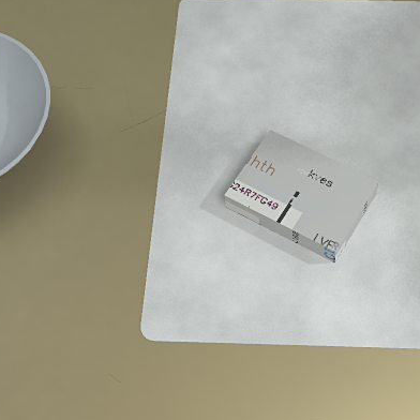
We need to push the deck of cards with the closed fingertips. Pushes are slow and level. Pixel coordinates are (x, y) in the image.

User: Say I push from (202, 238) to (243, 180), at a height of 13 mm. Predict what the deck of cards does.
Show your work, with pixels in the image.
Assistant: In the image, it goes mostly up.
The center of mass is at (301, 194).
The push's line passes left of the center of mass.
Pushing up, left of the center of mass, turns it clockwise.
Answer: It slides, and turns clockwise by about 30° (seen from above).
